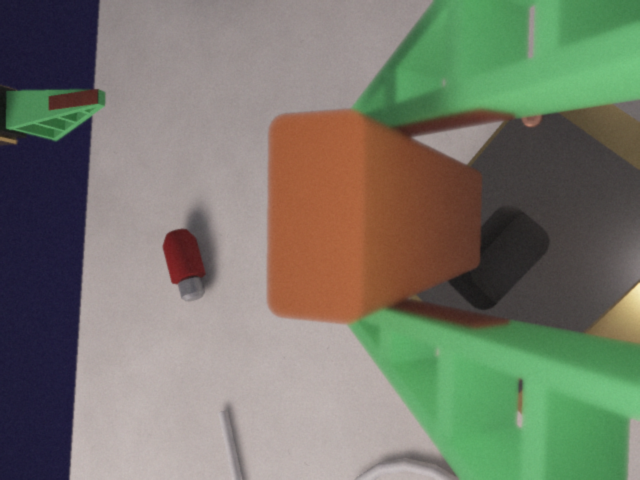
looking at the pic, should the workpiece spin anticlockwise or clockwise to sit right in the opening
clockwise
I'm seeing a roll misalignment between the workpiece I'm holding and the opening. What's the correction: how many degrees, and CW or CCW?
40° CW
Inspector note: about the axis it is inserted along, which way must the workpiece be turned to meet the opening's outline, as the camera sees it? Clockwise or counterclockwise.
clockwise
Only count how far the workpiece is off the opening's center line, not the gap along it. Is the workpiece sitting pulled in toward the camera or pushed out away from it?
Pushed out away from the camera, 2.3 mm.
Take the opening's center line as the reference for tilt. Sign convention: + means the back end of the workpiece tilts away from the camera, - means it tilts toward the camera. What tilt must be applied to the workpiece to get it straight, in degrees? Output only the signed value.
+8
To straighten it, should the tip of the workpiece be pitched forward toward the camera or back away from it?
The tip should be pitched forward toward the camera.
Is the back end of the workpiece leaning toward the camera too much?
Yes
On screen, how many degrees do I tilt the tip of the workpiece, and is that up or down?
3°, down
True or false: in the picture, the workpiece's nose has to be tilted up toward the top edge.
False
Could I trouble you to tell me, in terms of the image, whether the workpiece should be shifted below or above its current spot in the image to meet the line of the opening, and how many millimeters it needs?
Below, 9.6 mm
